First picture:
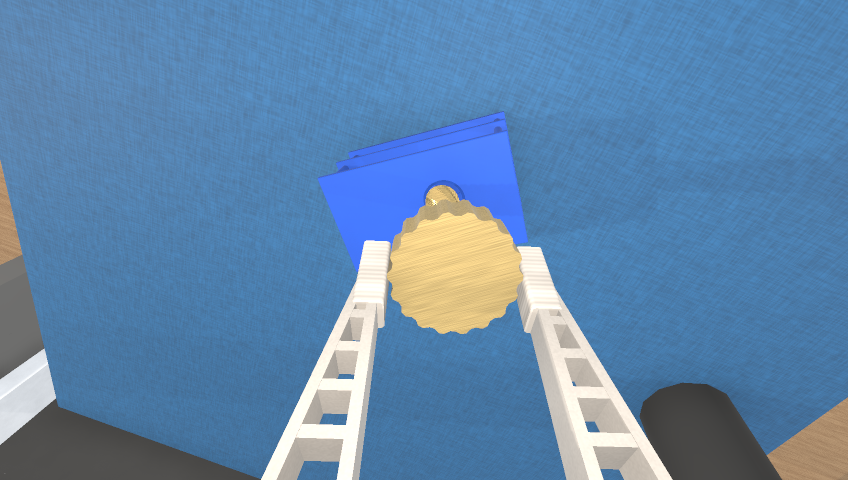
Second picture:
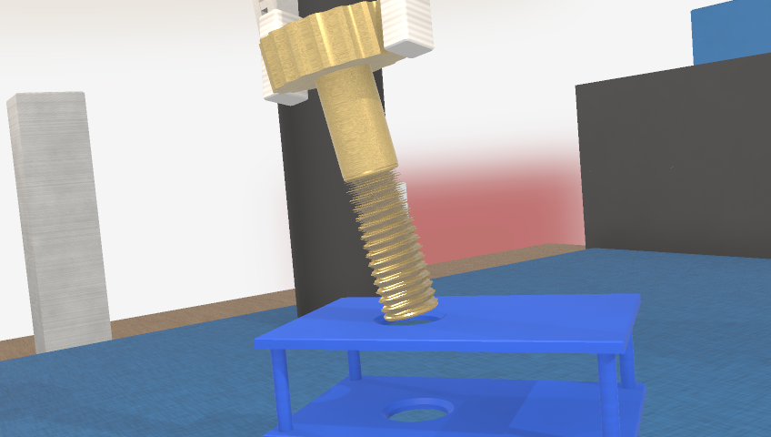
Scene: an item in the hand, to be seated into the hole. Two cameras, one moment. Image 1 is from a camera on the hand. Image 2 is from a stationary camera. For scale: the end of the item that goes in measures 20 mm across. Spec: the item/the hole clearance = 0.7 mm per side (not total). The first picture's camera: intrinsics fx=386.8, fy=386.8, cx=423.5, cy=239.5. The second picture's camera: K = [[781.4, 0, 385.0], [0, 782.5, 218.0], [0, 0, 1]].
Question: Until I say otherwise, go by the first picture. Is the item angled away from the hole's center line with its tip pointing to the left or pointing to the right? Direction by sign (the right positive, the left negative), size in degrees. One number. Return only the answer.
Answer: -7
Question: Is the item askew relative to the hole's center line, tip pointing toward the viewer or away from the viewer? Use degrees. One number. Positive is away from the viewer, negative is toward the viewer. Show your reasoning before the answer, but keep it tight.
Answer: Tip at (441,200)
50 mm back along its center line: (446,229)
If it were straight, that would be at (430,239)
The difference has a component of 14.1 px toward the viewer
At about 1.85 px/mm, that's 14.1 / 1.85 = 7.6 mm
Its tail end leans asin(7.6 / 50) = 9° that way, so its tip points away from the viewer
=> 9
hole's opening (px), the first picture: (444,200)
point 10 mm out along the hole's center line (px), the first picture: (442,206)
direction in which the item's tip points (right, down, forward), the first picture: [0.00, -0.36, 0.93]
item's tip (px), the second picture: (411,312)
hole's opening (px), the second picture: (410,317)
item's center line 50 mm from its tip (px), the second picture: (370,171)
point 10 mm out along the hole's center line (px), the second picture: (407,288)
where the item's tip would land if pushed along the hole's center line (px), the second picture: (412,317)
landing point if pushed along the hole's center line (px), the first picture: (442,199)
